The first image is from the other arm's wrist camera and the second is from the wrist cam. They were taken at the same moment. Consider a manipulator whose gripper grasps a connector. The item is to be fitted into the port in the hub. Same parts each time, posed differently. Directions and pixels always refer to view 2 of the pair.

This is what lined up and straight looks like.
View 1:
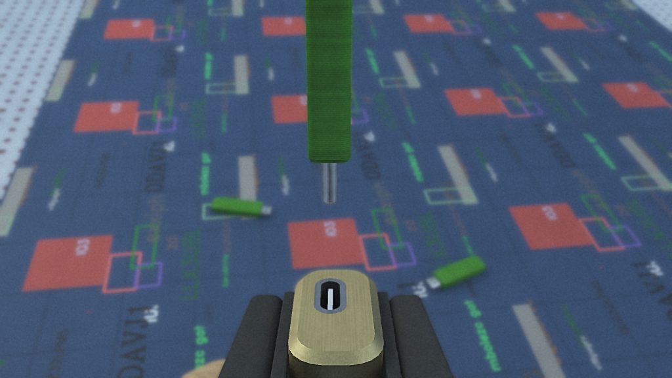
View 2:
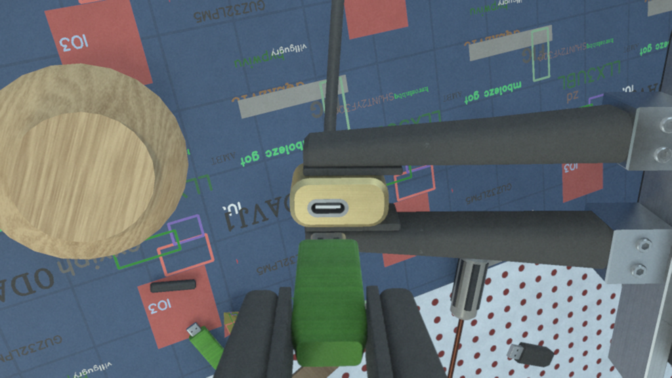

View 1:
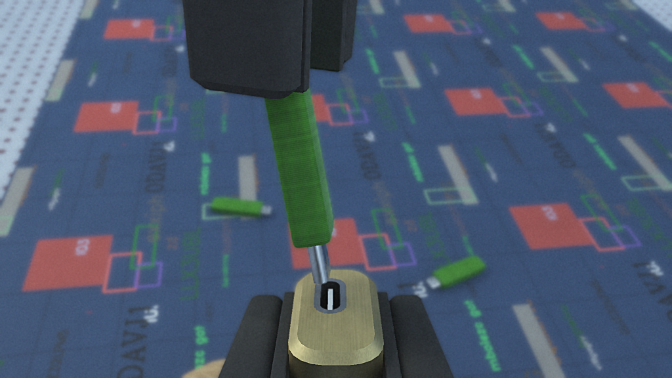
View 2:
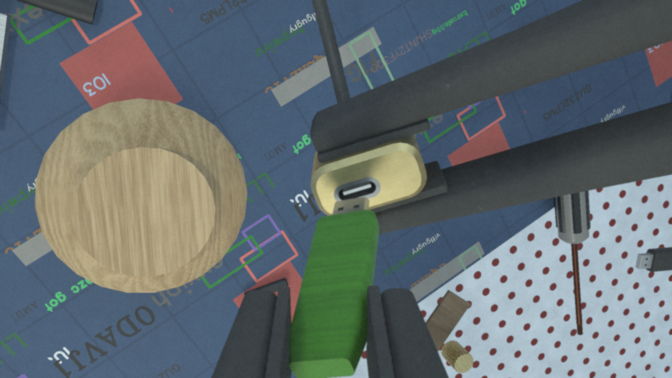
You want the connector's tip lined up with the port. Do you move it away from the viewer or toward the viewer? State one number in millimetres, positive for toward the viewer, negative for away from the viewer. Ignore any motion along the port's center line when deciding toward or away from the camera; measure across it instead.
1.7

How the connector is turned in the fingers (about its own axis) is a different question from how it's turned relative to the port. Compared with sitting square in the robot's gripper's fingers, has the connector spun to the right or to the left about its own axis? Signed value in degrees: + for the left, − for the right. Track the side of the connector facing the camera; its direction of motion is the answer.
18

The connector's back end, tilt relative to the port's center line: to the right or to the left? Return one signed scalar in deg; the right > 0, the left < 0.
-7

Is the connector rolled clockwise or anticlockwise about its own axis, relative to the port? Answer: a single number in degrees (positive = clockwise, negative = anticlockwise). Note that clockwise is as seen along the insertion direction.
2

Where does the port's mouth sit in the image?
[357, 191]

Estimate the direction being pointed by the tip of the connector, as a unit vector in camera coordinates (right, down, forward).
[0.14, -0.61, 0.78]

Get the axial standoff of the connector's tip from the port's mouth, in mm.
2.5 mm

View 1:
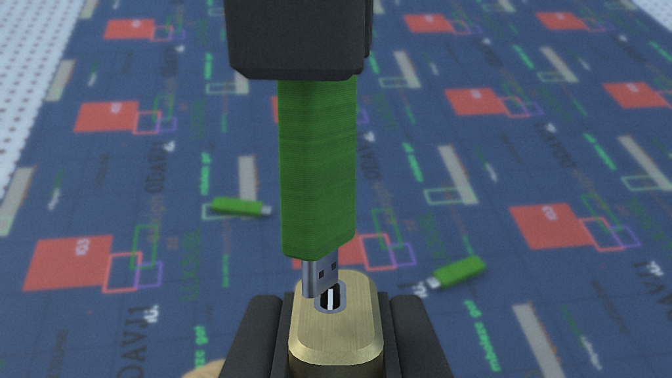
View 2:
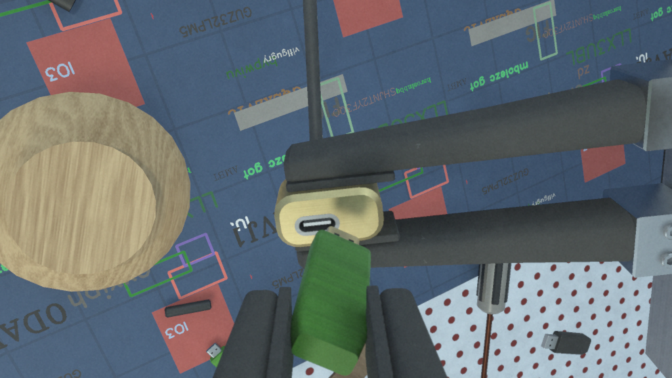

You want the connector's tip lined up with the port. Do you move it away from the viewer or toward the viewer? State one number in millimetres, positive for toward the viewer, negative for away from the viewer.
0.8

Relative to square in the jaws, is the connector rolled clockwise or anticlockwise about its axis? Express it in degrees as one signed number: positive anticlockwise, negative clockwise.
-24

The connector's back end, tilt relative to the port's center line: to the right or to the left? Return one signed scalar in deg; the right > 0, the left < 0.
-5

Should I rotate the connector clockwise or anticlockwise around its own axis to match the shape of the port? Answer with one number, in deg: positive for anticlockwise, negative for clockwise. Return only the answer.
30

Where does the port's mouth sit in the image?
[317, 224]

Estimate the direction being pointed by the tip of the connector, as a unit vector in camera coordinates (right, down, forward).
[0.08, -0.37, 0.93]

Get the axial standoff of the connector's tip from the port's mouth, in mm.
4.7 mm

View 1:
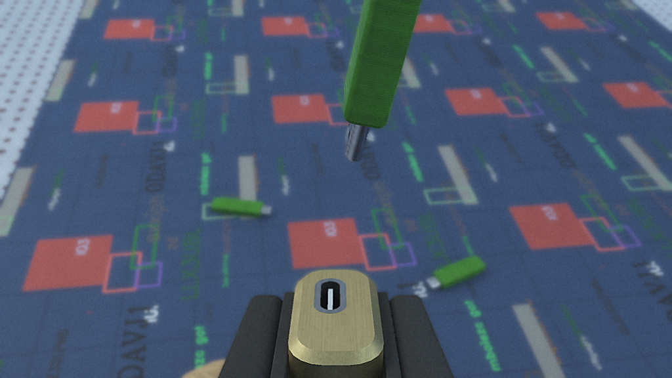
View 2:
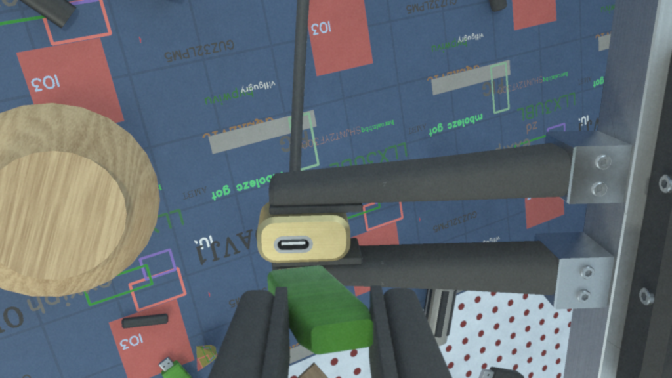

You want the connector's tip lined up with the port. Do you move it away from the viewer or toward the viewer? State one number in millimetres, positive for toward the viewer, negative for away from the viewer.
-3.4

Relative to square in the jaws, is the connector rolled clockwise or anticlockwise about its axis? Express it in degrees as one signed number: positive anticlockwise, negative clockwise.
2

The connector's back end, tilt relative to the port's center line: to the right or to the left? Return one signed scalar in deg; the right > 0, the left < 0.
12

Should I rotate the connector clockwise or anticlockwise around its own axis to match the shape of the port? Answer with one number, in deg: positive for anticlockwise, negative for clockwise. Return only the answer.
0

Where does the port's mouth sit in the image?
[293, 244]

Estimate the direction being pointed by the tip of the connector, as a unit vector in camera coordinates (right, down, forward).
[-0.27, -0.09, 0.96]

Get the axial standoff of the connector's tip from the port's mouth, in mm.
25.0 mm

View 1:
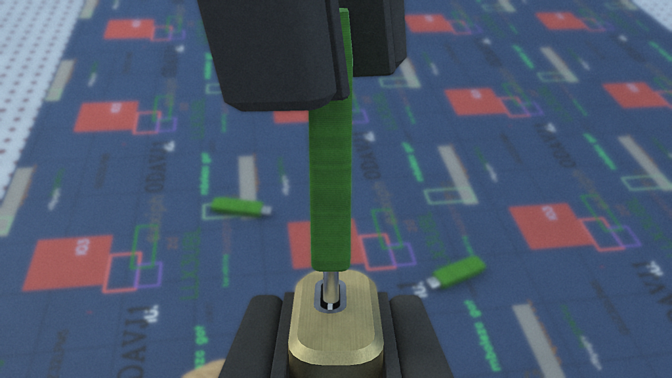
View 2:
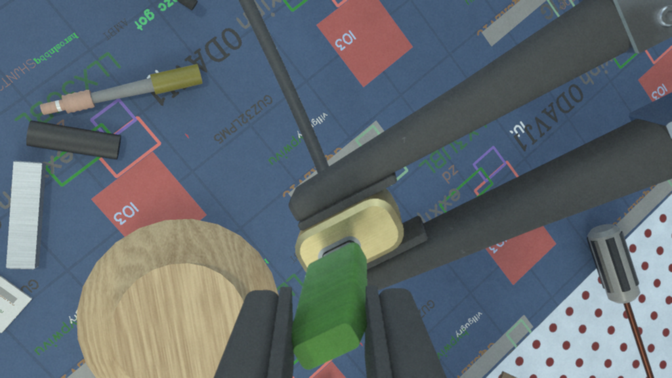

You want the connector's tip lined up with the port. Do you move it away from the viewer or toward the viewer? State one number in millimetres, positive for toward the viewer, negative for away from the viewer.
0.0

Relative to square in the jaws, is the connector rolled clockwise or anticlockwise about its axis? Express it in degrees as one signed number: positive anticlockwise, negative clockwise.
28

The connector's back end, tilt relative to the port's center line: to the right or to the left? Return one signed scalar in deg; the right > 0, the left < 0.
0

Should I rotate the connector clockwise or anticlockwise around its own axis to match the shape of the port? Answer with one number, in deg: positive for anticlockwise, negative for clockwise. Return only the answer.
0

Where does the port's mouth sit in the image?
[339, 251]

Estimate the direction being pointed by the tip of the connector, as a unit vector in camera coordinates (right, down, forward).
[0.05, -0.24, 0.97]

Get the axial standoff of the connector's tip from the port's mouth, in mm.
0.7 mm

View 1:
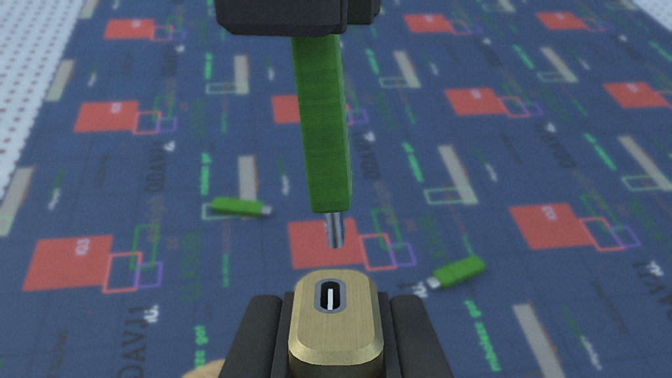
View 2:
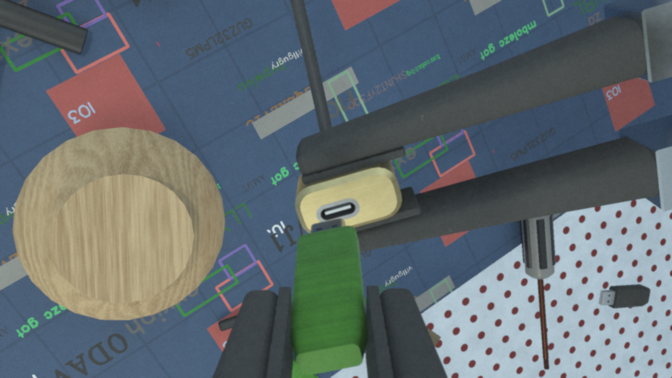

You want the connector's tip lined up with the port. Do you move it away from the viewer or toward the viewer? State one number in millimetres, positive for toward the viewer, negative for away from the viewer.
-0.5

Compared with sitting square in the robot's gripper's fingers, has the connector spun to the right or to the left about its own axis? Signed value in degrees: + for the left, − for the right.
13

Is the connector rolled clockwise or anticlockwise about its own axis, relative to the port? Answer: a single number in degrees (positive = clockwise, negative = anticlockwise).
3

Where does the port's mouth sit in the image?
[338, 211]

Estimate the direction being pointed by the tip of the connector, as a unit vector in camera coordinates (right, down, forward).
[-0.02, -0.45, 0.90]

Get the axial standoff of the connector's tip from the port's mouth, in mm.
9.2 mm
